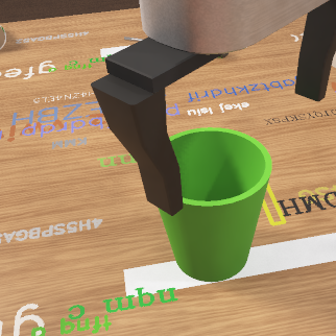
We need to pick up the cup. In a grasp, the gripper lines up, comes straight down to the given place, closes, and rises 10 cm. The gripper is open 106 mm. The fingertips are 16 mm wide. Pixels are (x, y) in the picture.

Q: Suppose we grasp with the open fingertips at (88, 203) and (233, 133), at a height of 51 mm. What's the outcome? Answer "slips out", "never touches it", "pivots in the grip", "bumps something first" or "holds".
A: slips out
